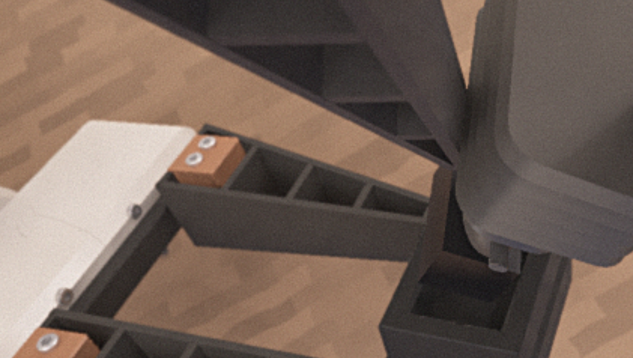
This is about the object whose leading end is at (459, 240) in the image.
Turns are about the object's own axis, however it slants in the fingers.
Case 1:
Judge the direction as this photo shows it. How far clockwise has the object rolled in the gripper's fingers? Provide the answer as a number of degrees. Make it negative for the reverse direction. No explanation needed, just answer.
2.4
